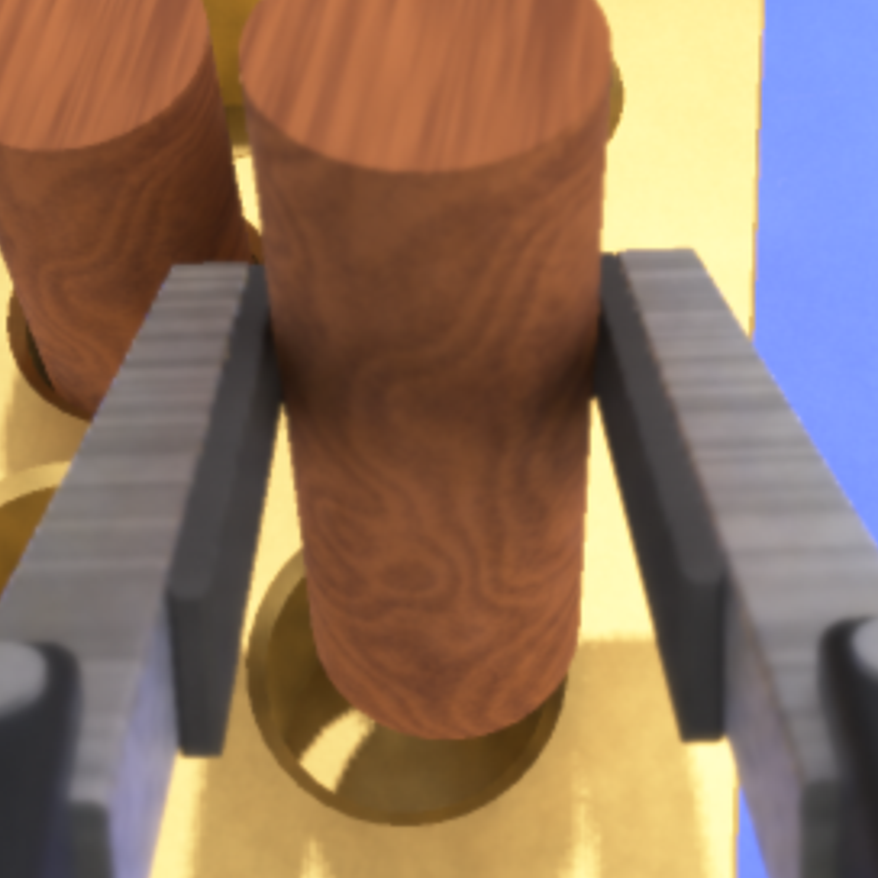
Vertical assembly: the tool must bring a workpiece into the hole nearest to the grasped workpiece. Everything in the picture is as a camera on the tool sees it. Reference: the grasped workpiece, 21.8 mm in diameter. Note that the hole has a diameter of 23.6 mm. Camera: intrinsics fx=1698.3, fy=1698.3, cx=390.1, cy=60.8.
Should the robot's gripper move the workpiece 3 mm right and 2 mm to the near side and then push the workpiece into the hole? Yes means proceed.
No. That move goes the wrong way. Swing the workpiece's upper end 9° to the near side, pivoting on its tip. Shift the workpiece 3 mm left and 2 mm to the near side. Then guide it straight in.
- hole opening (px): (406,656)
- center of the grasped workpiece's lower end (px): (445,612)
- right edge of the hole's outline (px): (548,646)
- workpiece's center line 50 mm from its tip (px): (429,170)
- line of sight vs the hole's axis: 21°
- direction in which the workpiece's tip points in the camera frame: [0.04, 0.76, 0.65]
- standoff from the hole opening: 4 mm
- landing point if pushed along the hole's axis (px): (446,631)
